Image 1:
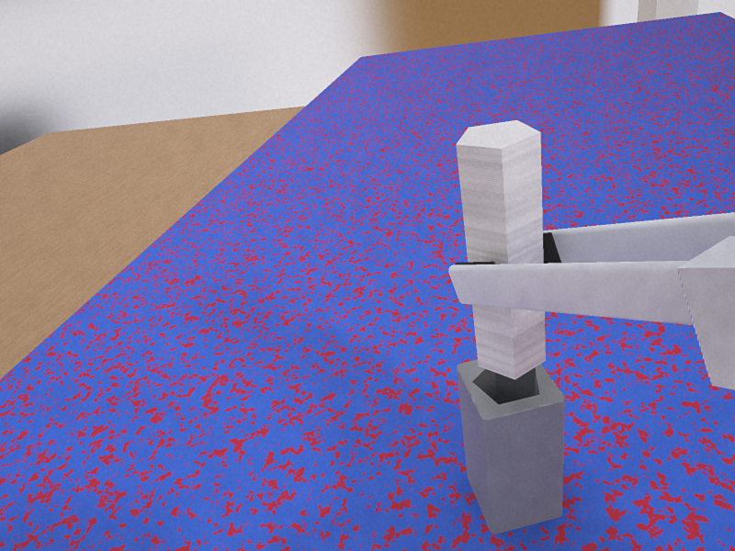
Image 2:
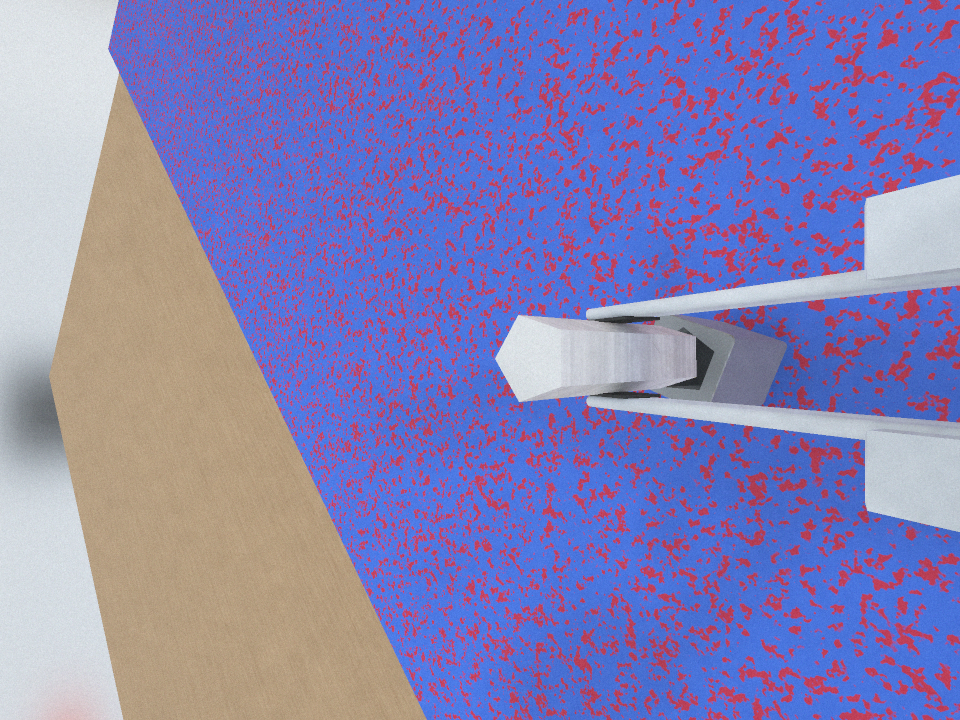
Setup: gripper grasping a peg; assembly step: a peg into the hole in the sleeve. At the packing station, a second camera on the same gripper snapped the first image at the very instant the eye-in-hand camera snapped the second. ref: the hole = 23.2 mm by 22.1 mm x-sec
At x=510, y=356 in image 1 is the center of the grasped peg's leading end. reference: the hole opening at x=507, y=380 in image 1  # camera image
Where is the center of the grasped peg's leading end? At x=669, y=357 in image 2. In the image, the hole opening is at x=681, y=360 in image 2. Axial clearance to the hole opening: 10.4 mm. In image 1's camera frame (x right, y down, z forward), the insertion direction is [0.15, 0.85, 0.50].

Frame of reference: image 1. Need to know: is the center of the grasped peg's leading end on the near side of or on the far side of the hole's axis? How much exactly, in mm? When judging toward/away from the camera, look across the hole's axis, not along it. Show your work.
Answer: Image 1: tip at x=510, y=356, hole at x=507, y=380
Image 2: tip at x=669, y=357, hole at x=681, y=360
Let g be the gap along the axis, d the offset away from image 1's camera, and s the offset to the right in image 1
s ≈ 1.2 mm
In image 1 it looks 8.1 mm out along the axis: 0.75 g + 0.66 d = 8.1
In image 2 it looks -1.2 mm across the axis (down is positive): -0.64 d - 0.77 s = -1.2
Solving: g = 10.4 mm, d = 0.4 mm
Final answer: 0.4 mm to the far side
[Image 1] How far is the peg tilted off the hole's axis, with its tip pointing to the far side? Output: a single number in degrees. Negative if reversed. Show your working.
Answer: If it were straight, the peg would be seen about 51° from end-on
It's seen about 50° from end-on
Its tail end leans 51 - 50 = 1° to the near side, so its tip points to the far side
Final answer: 1
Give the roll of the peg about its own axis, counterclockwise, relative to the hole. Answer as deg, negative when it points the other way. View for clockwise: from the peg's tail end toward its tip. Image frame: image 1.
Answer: 21
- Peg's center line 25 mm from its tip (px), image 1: x=506, y=295
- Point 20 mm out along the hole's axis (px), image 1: x=505, y=334
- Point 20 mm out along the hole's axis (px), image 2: x=655, y=360
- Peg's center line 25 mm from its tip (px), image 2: x=634, y=357
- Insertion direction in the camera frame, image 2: [0.69, 0.01, 0.73]
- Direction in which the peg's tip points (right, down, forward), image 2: [0.69, -0.02, 0.73]
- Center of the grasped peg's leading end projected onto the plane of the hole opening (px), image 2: x=682, y=357
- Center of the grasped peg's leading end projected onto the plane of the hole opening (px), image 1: x=511, y=379
